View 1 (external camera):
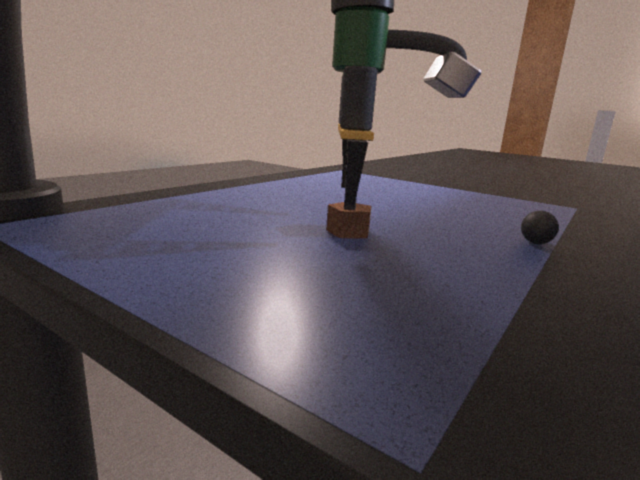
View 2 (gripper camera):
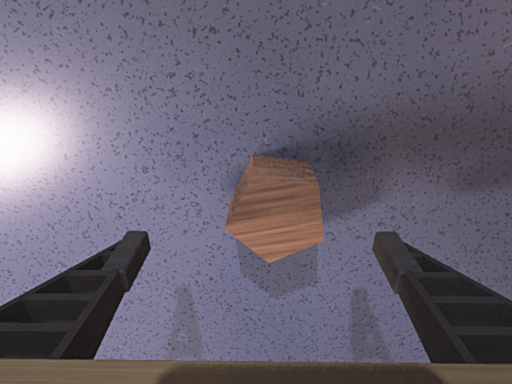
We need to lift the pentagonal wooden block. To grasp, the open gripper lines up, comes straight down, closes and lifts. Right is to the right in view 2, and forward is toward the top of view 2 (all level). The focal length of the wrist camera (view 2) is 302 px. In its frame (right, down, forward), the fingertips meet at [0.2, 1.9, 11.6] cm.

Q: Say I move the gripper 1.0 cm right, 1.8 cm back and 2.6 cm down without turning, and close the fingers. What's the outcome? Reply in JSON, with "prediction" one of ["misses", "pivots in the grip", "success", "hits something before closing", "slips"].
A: {"prediction": "slips"}

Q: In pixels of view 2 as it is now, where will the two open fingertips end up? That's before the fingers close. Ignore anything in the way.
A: [192, 236] and [368, 237]

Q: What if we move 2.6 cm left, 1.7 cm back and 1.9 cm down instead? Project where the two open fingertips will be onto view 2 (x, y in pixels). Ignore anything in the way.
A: [112, 244] and [296, 244]

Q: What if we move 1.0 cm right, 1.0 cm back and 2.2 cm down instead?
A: [189, 229] and [374, 229]
